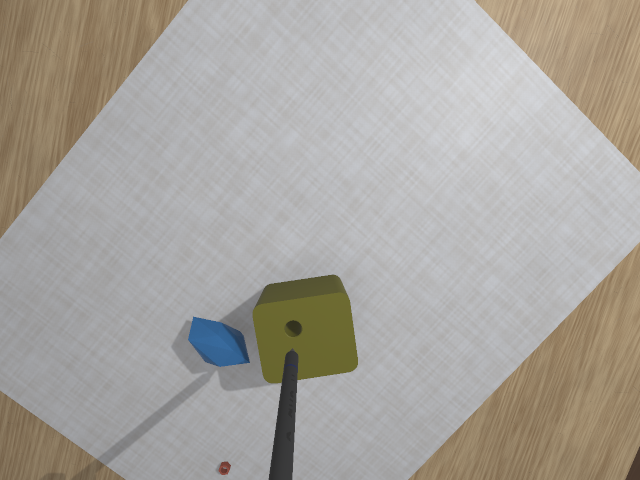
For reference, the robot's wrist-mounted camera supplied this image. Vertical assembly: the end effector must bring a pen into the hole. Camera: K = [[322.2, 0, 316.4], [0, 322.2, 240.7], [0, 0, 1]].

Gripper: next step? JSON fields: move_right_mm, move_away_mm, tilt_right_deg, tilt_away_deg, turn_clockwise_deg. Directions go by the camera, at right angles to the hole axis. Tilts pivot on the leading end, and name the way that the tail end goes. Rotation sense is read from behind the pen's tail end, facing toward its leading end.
{"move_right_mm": -1.0, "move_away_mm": 0.1, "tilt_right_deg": 0, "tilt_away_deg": 0, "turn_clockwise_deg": 0}
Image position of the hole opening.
[293, 329]
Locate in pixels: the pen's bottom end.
[292, 348]
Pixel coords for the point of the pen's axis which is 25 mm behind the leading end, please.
[290, 369]
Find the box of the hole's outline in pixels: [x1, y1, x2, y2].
[284, 320, 301, 337]
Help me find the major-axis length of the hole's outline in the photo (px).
17
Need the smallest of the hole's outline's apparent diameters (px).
16
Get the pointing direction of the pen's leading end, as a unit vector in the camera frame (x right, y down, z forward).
[-0.03, -0.12, 0.99]
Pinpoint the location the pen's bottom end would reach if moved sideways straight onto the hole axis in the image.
[291, 348]
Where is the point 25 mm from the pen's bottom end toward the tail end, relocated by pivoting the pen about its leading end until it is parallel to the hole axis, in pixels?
[290, 368]
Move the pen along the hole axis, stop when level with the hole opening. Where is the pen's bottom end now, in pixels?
[294, 329]
